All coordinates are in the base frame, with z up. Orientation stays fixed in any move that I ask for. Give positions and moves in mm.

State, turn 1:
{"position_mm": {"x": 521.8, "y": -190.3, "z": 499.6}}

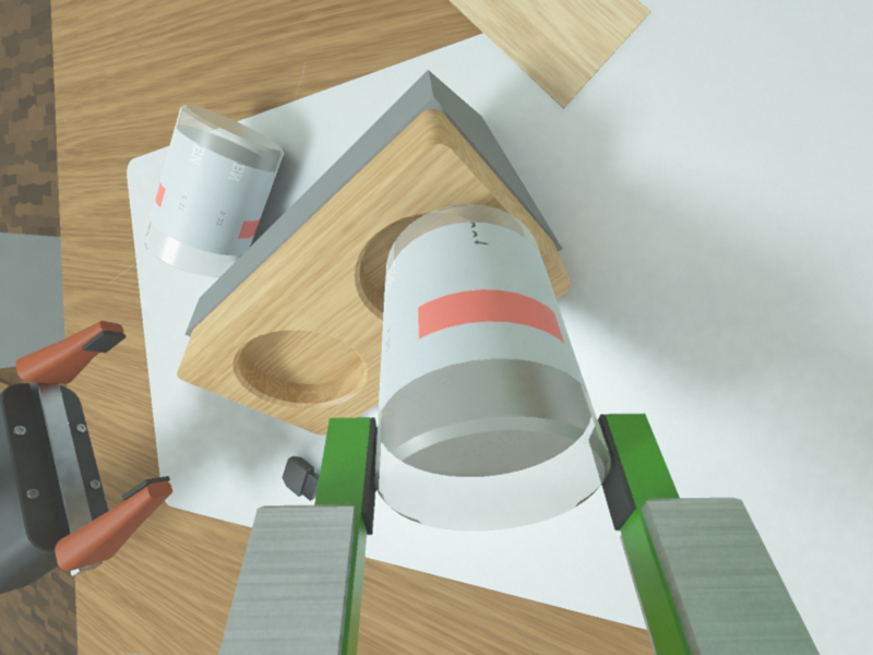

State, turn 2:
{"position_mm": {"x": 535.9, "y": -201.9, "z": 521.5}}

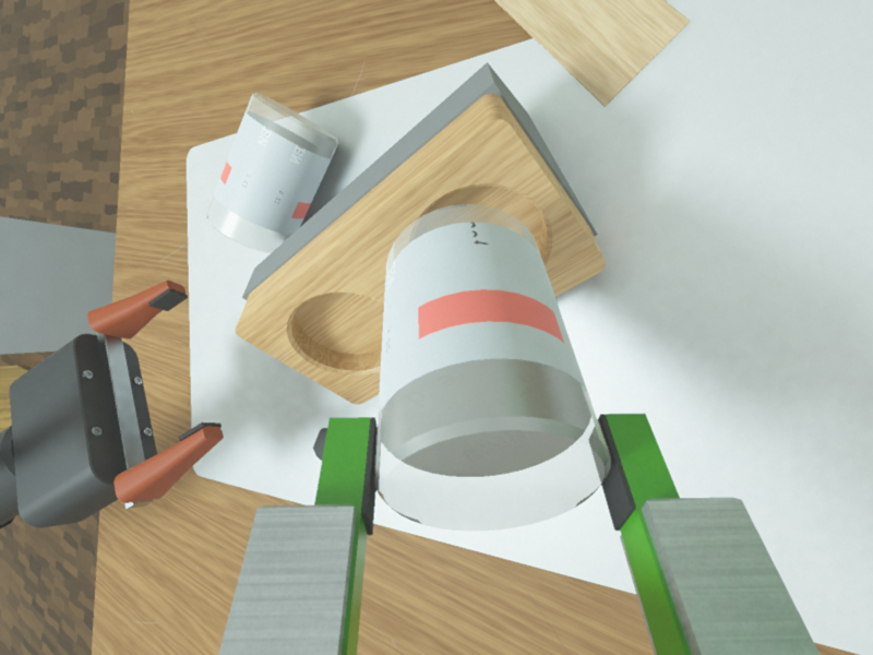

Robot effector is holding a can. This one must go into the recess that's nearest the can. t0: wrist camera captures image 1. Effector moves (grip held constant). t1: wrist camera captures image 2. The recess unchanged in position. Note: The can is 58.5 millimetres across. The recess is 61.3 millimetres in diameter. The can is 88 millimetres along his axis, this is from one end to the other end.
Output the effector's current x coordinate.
535.9
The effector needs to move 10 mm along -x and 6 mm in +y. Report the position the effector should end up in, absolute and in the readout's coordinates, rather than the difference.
{"x": 525.9, "y": -195.9, "z": 521.5}
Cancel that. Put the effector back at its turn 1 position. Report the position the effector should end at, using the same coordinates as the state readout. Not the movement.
{"x": 521.8, "y": -190.3, "z": 499.6}
